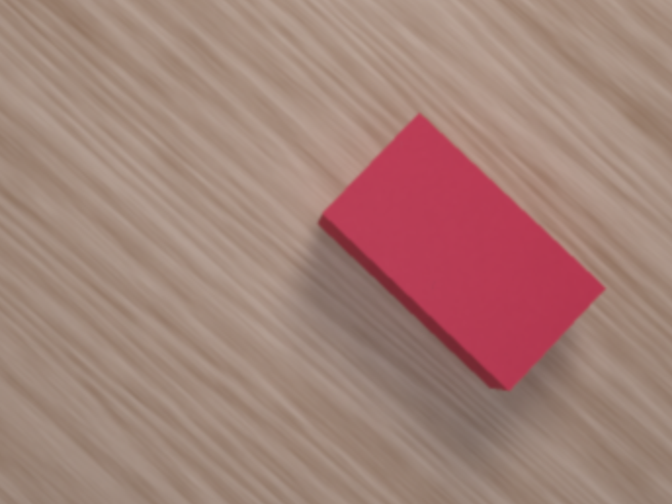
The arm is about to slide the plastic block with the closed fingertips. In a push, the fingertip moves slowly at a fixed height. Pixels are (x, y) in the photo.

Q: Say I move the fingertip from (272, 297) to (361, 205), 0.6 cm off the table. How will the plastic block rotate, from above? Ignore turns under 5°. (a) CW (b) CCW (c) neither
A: a
